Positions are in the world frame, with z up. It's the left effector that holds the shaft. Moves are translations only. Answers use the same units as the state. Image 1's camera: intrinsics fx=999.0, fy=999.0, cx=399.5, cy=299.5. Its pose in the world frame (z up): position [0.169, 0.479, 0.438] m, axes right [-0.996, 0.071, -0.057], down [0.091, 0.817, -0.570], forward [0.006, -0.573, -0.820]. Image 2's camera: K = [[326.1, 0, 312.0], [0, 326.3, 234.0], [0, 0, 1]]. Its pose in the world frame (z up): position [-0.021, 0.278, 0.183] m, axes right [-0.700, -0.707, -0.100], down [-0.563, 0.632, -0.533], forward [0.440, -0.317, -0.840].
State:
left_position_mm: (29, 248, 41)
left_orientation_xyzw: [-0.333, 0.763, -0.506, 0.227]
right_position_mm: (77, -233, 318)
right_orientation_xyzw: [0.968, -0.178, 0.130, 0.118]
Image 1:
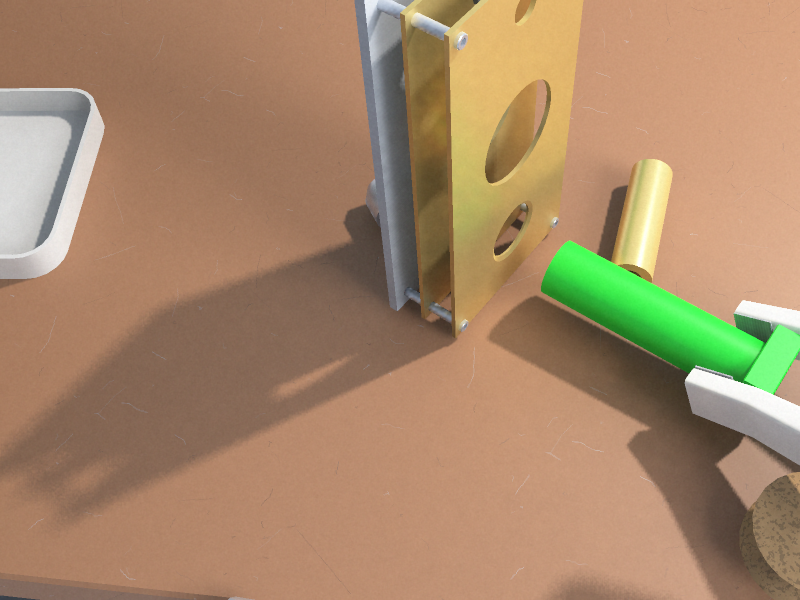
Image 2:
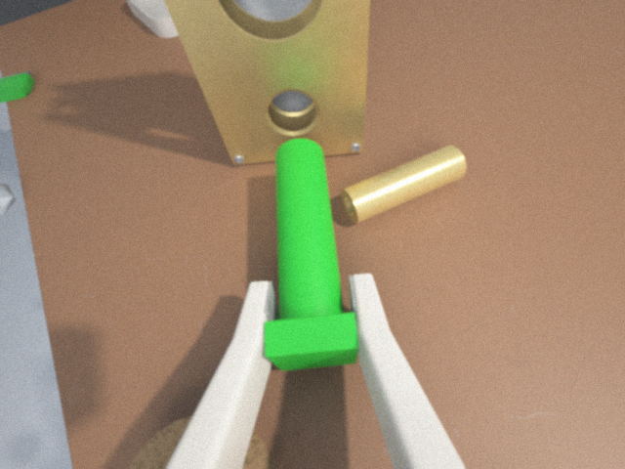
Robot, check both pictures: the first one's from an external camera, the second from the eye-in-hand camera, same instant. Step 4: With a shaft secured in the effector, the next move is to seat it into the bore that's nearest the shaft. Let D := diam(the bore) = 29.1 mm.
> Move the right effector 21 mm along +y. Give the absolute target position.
(77, -212, 318)
